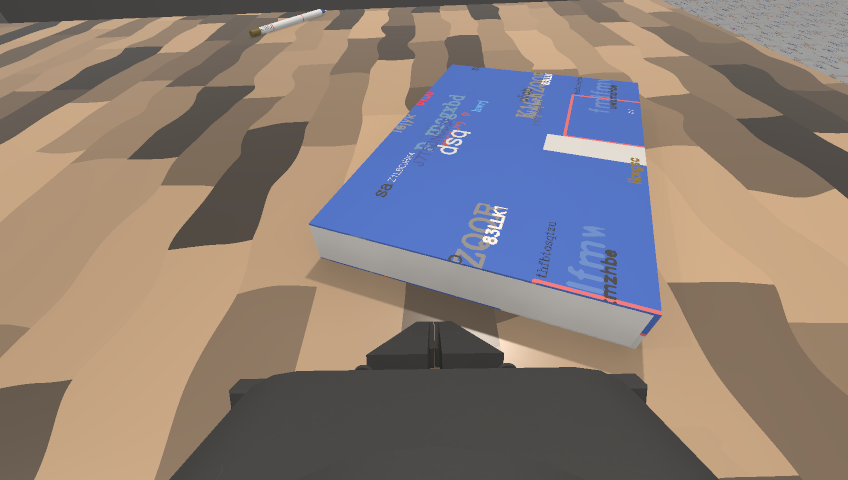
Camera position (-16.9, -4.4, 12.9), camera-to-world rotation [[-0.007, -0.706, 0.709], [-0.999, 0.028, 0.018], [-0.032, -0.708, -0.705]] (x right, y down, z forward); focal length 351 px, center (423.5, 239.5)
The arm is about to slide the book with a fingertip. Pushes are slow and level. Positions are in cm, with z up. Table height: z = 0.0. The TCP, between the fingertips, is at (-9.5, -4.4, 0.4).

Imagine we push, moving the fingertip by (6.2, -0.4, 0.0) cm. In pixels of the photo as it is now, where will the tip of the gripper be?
(437, 225)

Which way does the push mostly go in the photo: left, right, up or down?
up

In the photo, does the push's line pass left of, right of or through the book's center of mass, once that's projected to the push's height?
Left of it

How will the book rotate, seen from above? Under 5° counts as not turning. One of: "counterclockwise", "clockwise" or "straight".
clockwise

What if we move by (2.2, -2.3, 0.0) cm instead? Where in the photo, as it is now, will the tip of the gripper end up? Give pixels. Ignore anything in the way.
(484, 285)

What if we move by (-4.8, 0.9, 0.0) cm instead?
(409, 473)
